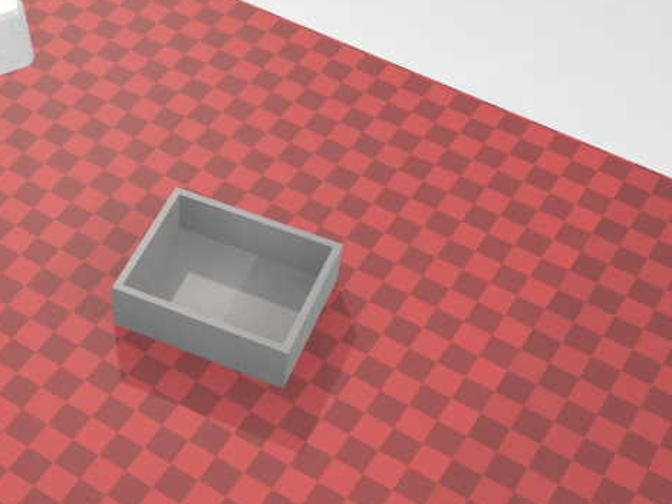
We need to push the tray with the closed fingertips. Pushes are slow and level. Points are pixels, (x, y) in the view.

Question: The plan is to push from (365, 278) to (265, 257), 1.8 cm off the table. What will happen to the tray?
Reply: It slides, and turns counterclockwise by about 20° (seen from above).

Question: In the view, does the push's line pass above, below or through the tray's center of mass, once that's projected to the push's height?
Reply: Above it

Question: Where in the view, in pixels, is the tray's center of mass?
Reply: (227, 289)

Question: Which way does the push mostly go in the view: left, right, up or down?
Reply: left
